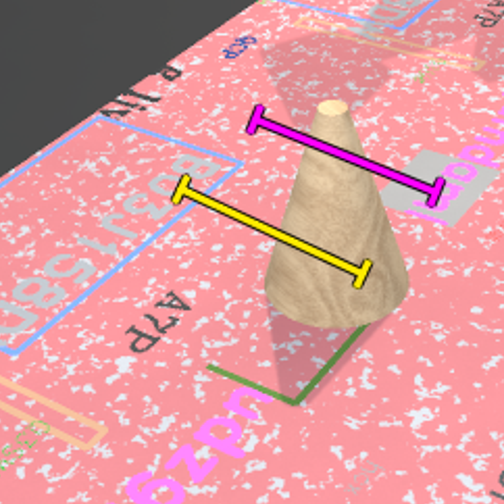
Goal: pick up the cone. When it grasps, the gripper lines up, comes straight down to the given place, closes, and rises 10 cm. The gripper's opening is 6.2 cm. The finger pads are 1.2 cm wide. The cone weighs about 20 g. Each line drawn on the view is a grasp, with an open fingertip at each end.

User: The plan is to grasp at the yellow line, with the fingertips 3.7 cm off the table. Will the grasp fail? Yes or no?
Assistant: Yes
